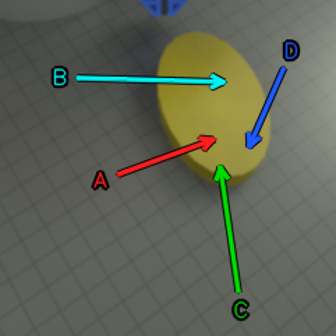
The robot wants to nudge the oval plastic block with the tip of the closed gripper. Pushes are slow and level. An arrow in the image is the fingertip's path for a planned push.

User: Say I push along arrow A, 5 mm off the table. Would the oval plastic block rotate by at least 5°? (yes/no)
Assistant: yes
